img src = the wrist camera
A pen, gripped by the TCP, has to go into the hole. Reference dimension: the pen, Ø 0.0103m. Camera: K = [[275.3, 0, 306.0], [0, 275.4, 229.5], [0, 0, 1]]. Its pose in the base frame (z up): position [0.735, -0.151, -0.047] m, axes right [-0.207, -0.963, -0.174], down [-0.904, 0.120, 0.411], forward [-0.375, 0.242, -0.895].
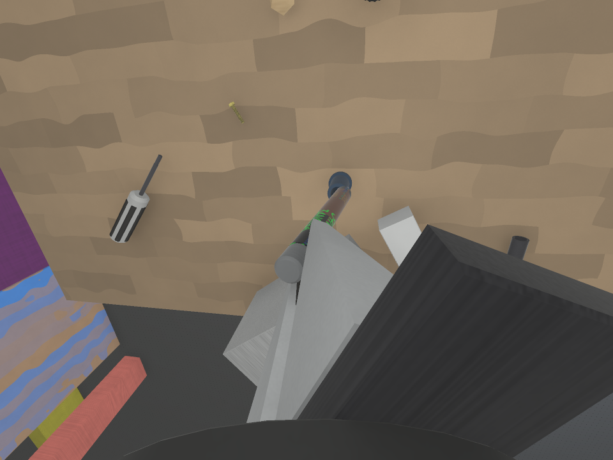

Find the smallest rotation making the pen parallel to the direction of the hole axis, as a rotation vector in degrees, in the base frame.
[7, -4, 0]
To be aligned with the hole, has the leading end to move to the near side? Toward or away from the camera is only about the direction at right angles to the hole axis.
no
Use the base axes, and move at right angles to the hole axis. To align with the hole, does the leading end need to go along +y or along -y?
+y
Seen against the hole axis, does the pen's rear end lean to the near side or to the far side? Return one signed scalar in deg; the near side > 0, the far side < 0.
1
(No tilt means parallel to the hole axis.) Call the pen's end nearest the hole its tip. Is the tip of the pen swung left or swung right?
It's swung right.
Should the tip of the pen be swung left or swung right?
It should be swung left.
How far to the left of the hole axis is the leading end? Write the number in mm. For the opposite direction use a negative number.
-6.7
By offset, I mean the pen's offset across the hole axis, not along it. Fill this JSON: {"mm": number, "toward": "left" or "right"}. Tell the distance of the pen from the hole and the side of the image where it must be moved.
{"mm": 6.7, "toward": "left"}
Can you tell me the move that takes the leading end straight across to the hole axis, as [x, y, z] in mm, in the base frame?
[-5.4, 9.1, 0.0]
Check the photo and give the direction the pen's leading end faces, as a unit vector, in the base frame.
[-0.07, -0.11, -0.99]
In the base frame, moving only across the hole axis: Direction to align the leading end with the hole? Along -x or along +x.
-x
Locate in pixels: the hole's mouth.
(337, 193)
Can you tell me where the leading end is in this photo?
(348, 187)
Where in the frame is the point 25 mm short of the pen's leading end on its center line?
(341, 196)
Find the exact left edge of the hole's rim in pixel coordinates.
(330, 192)
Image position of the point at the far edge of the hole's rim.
(336, 200)
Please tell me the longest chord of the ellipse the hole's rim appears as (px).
15
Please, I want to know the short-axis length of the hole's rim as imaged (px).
14
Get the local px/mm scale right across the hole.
1.3
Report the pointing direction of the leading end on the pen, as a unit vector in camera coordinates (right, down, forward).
[0.30, -0.36, 0.88]
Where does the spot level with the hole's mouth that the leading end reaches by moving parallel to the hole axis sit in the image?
(348, 185)
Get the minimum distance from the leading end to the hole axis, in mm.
10.6
